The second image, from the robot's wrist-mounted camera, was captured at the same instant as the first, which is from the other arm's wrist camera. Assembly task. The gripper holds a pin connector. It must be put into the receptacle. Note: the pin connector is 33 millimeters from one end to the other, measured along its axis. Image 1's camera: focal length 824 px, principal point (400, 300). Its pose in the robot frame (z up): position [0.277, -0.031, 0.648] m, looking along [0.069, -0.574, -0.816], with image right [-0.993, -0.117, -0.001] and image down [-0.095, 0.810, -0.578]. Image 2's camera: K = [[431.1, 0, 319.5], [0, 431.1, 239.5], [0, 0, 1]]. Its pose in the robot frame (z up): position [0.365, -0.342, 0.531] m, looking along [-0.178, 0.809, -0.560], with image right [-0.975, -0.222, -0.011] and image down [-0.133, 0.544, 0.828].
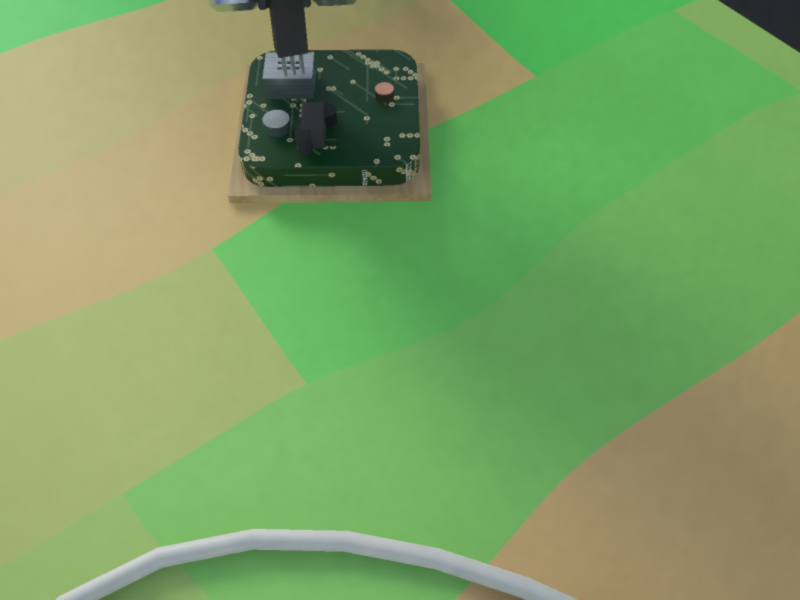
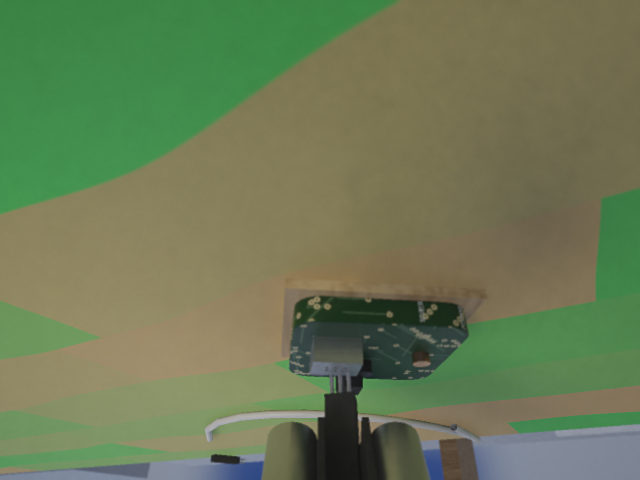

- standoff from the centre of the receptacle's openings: 0.5 mm
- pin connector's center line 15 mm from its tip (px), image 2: (341, 426)
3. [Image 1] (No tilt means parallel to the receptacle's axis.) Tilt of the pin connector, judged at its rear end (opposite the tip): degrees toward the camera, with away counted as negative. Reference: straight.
-9°
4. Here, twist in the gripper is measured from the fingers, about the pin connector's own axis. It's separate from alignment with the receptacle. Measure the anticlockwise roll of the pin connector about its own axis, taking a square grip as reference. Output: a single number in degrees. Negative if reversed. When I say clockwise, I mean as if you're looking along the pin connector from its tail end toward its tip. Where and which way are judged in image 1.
12
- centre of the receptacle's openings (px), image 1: (288, 65)
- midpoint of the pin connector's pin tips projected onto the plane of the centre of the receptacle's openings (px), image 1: (293, 73)
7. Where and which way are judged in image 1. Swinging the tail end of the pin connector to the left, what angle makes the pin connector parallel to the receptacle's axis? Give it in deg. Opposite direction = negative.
1
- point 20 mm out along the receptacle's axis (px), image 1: (280, 5)
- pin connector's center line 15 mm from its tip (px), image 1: (288, 23)
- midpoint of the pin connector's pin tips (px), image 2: (340, 375)
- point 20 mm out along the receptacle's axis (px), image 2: (336, 443)
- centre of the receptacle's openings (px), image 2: (335, 369)
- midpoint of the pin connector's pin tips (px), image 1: (293, 72)
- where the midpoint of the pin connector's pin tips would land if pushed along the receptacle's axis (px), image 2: (340, 373)
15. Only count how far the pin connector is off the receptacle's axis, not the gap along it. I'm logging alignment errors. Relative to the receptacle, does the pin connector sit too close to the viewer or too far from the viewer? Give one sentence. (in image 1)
It sits too close to the viewer.
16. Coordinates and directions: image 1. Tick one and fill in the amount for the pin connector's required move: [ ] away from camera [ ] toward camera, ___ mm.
Away from camera, 3.9 mm
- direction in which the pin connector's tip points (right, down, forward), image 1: [0.01, 0.70, 0.71]
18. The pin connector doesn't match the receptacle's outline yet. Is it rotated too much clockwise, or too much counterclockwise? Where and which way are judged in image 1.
It's rotated too much counterclockwise.
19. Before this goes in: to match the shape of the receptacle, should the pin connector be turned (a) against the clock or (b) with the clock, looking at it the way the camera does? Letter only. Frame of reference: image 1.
b
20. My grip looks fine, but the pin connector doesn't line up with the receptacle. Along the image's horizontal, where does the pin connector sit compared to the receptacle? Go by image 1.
To the right of it.
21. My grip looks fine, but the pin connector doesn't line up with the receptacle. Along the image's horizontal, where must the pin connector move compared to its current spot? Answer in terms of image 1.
To the left of it.
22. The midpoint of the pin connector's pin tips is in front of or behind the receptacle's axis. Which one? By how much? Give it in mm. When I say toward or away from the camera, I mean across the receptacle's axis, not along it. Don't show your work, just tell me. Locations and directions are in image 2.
3.9 mm behind
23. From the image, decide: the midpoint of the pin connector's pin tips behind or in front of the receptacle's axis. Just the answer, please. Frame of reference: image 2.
behind
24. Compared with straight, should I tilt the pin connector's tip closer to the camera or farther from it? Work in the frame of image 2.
Closer to the camera.
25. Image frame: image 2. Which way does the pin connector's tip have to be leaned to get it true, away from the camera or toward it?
Toward
